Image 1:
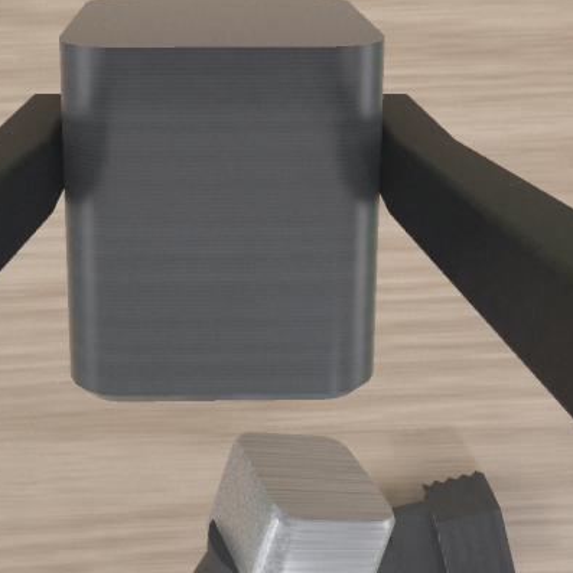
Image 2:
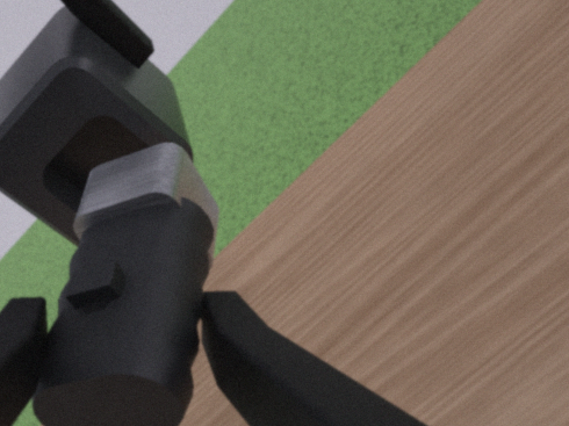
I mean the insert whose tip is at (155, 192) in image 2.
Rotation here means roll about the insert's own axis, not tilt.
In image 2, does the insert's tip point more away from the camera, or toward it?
Away
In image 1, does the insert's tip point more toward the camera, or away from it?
Toward
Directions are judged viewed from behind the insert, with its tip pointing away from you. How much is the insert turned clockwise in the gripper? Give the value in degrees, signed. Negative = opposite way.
-28
